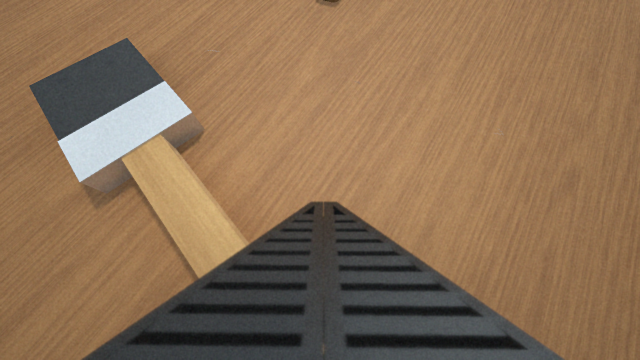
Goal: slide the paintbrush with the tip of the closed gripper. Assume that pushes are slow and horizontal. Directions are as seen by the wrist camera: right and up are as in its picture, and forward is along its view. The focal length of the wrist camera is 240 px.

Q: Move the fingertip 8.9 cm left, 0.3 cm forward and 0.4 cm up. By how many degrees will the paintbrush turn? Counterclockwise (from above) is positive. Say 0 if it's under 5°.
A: -40
